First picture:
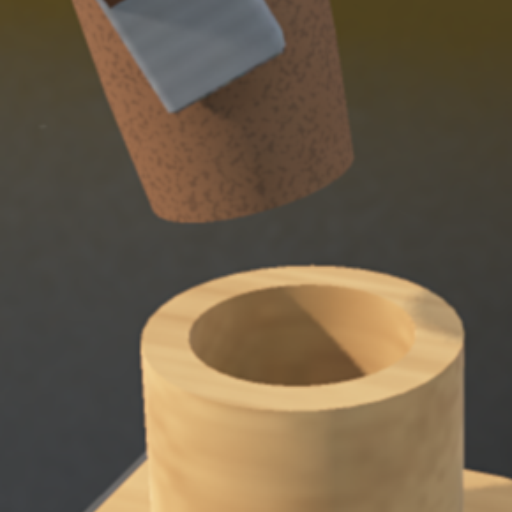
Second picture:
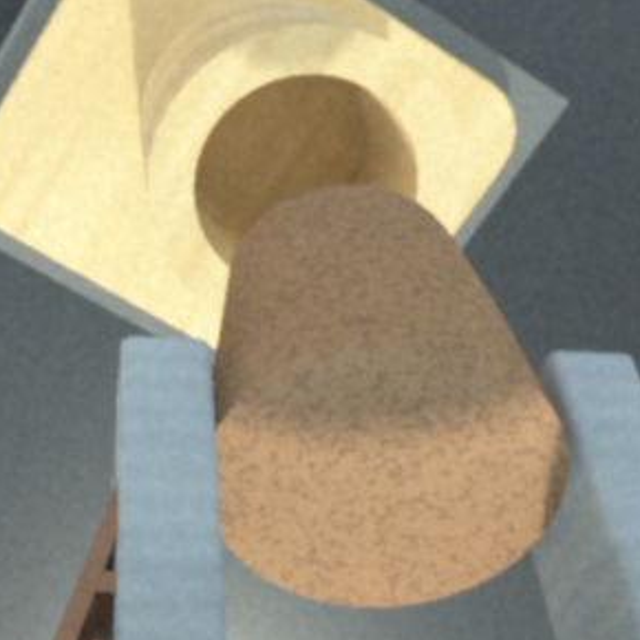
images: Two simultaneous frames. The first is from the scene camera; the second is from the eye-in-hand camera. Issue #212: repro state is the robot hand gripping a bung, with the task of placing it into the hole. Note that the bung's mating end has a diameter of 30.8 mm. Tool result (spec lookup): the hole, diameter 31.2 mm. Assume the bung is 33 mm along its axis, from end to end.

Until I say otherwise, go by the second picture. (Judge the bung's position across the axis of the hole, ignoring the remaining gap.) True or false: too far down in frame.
True
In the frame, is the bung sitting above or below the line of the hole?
Below
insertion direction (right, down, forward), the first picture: [0.02, 0.94, 0.33]
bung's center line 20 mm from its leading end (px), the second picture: [364, 394]
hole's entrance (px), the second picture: [306, 187]
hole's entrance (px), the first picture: [302, 332]
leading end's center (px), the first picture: [252, 180]
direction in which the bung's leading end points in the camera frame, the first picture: [0.24, 0.93, 0.27]
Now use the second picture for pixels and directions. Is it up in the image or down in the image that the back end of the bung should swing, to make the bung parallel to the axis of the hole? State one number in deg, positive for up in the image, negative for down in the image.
12
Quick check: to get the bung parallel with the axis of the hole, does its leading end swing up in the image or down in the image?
down
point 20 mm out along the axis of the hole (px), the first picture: [298, 197]
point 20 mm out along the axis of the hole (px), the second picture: [335, 230]
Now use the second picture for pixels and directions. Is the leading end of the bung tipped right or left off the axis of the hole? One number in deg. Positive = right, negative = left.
5
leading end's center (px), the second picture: [343, 287]
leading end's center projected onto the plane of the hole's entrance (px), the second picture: [308, 229]
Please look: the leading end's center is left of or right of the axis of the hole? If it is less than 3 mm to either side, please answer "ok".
ok
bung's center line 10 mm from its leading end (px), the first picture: [233, 109]
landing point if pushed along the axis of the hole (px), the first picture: [258, 338]
